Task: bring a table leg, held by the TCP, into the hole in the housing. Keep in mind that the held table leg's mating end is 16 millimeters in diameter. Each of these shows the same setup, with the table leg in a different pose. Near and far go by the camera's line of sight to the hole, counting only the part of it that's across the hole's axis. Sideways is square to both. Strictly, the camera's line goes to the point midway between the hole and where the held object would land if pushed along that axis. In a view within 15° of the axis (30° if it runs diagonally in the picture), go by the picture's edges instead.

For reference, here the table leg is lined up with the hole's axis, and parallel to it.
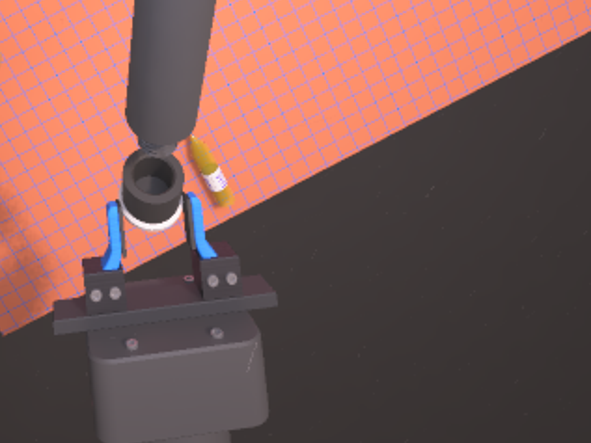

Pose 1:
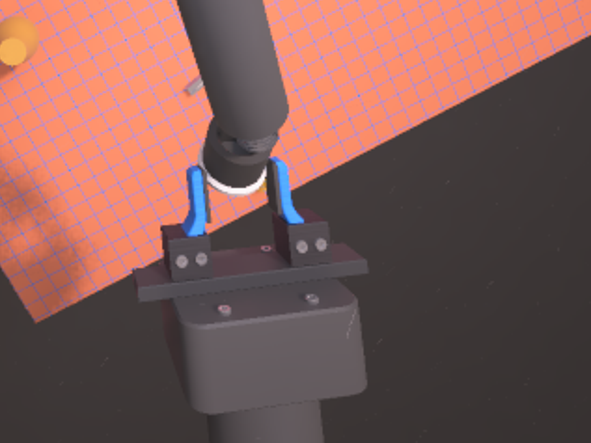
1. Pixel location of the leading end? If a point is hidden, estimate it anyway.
(257,134)
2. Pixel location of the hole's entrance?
(240,135)

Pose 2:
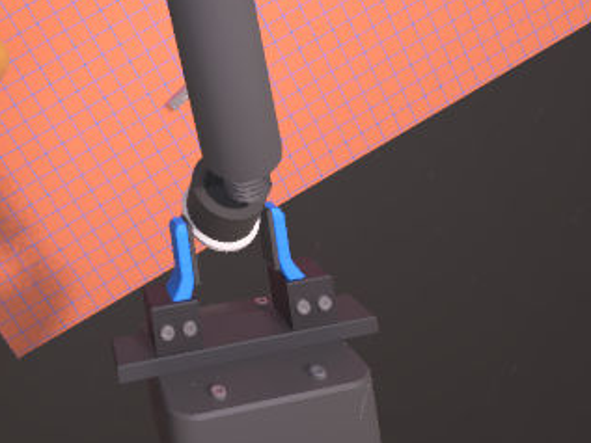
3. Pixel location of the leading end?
(248,185)
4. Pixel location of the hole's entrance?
(229,183)

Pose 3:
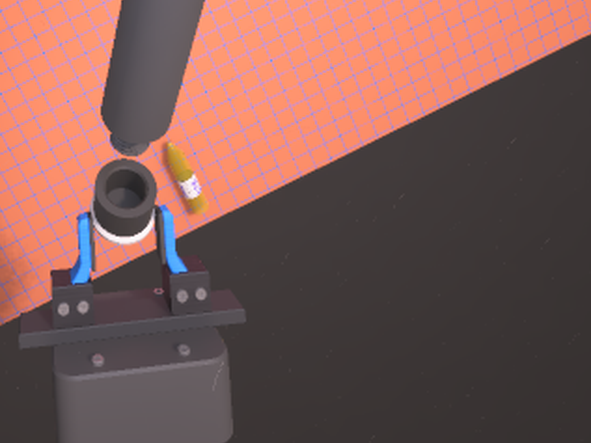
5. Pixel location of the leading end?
(129,139)
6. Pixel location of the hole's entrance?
(125,186)

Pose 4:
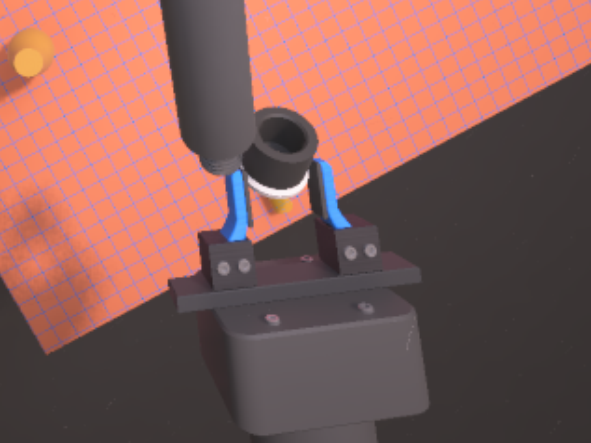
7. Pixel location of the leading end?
(220,158)
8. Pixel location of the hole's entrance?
(282,133)

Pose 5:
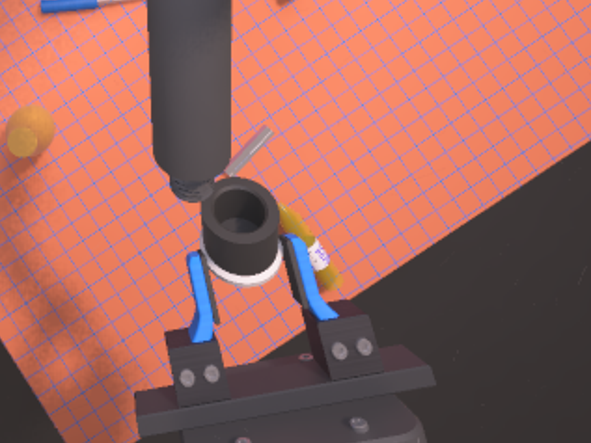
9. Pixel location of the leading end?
(191,185)
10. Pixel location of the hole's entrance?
(239,208)
